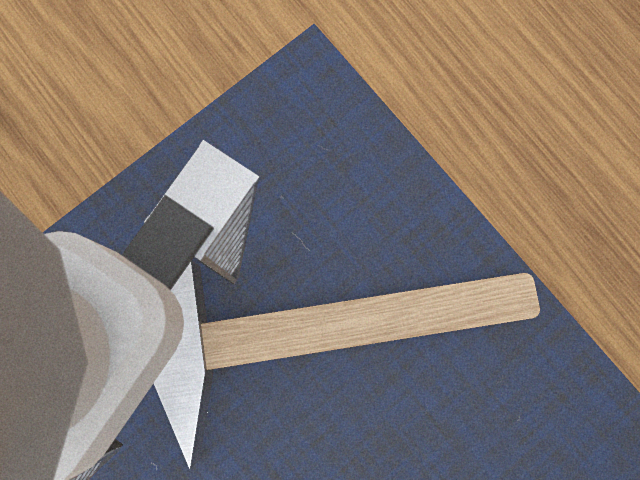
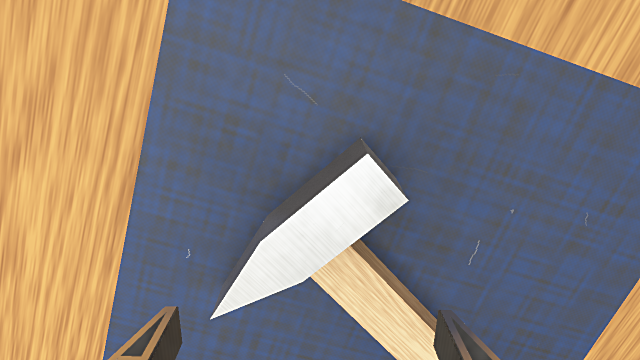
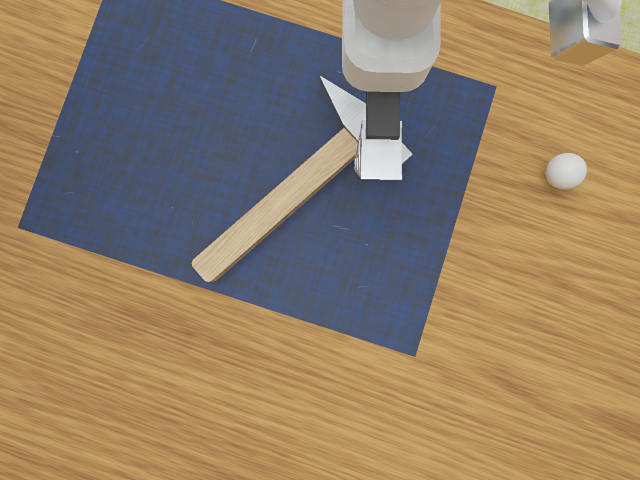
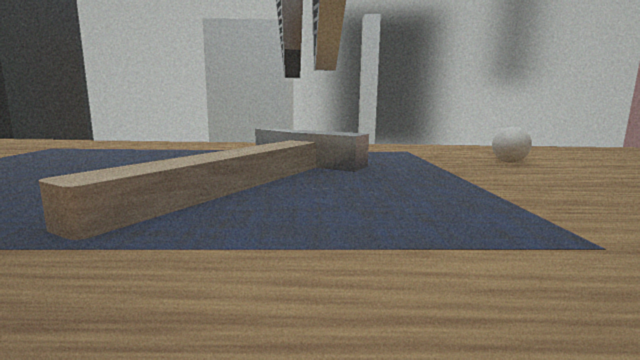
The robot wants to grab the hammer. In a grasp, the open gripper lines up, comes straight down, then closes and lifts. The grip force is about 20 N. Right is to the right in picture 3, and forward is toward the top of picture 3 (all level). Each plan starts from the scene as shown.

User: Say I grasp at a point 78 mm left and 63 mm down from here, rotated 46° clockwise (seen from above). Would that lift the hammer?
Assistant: No

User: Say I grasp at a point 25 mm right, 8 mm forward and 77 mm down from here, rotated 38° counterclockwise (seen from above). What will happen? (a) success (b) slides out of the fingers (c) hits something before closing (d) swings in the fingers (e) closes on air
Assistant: b

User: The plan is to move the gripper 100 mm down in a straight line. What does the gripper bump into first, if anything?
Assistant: The table

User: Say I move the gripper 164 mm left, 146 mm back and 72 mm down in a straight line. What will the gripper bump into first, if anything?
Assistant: Nothing
